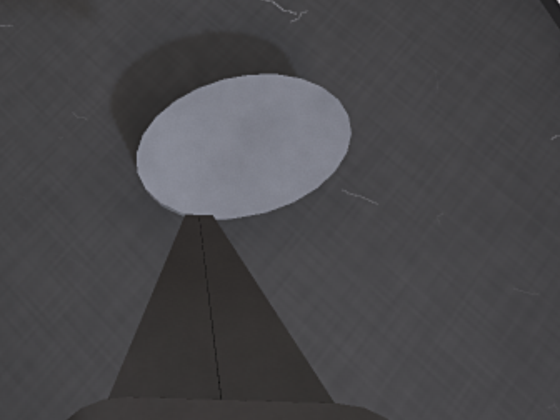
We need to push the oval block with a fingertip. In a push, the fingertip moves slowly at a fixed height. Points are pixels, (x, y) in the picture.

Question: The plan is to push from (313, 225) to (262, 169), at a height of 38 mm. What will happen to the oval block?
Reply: It slides along with almost no turn.
